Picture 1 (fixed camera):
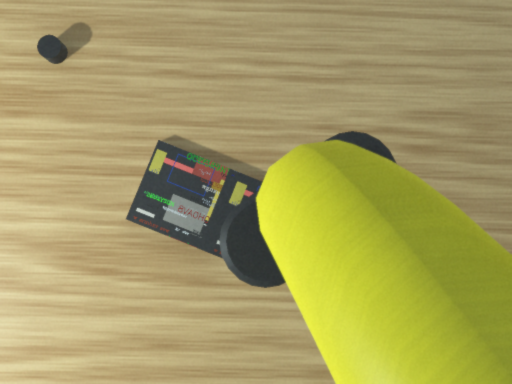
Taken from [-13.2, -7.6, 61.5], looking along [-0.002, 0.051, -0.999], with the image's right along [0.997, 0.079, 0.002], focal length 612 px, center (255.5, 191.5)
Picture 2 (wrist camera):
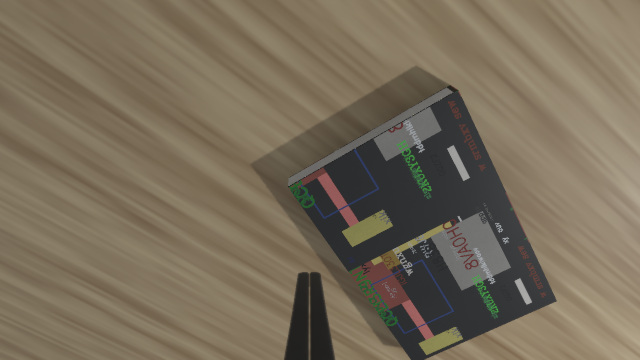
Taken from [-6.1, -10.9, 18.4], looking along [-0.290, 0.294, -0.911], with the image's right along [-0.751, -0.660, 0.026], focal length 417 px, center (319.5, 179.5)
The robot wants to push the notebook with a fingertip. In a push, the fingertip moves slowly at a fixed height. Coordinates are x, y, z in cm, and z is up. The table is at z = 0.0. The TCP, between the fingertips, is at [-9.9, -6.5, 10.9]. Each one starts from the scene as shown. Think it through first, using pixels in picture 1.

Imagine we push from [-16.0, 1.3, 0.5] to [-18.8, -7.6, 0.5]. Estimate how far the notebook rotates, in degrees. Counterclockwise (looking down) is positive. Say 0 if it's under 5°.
Center of mass: [204, 204]
Path: [233, 132] to [198, 219]
The line of the push goes through the center of mass.
That leaves almost no lever to turn it.
Answer: 0

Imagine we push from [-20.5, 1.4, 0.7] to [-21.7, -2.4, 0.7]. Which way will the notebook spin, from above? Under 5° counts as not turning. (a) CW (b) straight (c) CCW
Center of mass: [204, 204]
Path: [189, 127] to [173, 164]
Looking along the push, its line passes 4.3 cm right of the center of mass.
Pushing on the right turns it counterclockwise.
Answer: c

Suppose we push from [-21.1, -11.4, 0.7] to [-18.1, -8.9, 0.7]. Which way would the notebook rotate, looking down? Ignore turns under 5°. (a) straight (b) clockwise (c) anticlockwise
Center of mass: [204, 204]
Path: [171, 255] to [204, 232]
Looking along the push, its line passes 2.2 cm right of the center of mass.
Pushing on the right turns it counterclockwise.
Answer: c

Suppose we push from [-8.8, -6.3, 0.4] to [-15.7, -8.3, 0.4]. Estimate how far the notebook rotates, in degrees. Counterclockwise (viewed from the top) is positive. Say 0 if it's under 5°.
Center of mass: [204, 204]
Path: [299, 214] to [229, 228]
Looking along the push, its line passes 2.8 cm left of the center of mass.
Pushing on the left turns it clockwise.
Answer: -14
